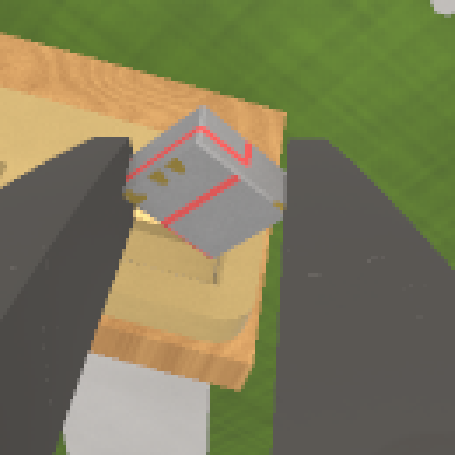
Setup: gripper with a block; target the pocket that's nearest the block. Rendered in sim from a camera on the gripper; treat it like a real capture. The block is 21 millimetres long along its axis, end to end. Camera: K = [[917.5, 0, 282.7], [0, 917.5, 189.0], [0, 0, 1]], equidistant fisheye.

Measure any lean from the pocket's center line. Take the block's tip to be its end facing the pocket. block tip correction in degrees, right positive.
31
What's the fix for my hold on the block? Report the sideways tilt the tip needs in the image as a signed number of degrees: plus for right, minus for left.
31°
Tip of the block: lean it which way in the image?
Right
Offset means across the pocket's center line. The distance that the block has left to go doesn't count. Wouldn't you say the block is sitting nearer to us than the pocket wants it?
Yes
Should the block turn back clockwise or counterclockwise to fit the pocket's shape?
clockwise
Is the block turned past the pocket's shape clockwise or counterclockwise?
counterclockwise
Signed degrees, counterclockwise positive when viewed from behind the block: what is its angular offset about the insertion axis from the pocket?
+4
